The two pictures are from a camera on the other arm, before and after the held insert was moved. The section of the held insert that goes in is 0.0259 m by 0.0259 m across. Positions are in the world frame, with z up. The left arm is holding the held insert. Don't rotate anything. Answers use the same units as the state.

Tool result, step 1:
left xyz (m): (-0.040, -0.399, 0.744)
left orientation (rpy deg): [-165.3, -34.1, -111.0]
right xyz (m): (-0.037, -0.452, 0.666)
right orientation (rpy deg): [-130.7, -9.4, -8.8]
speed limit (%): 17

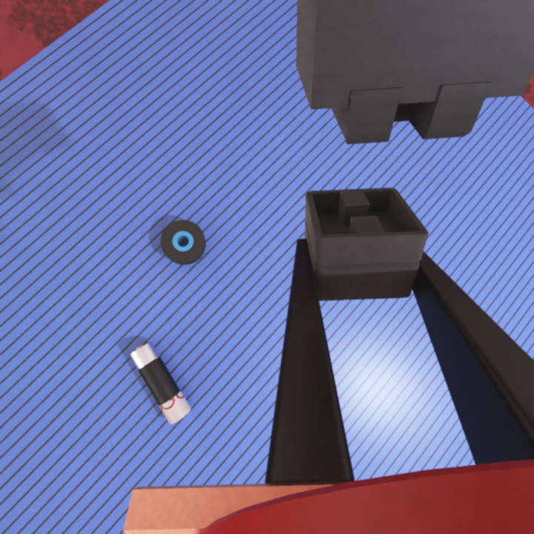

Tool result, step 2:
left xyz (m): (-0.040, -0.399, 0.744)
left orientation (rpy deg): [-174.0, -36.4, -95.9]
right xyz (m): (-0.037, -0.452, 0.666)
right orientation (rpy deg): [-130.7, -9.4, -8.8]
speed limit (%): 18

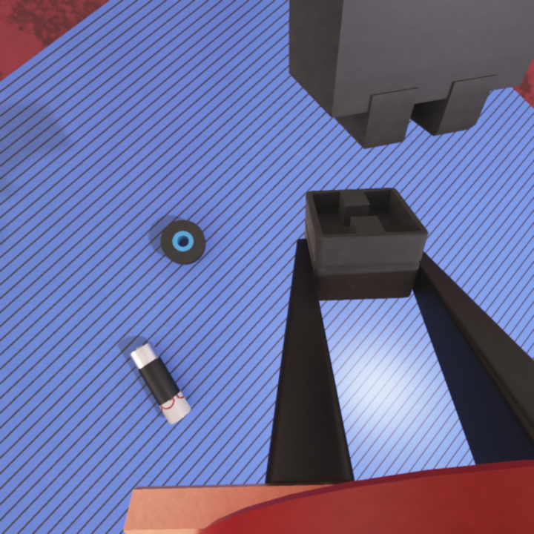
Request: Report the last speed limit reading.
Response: 18%
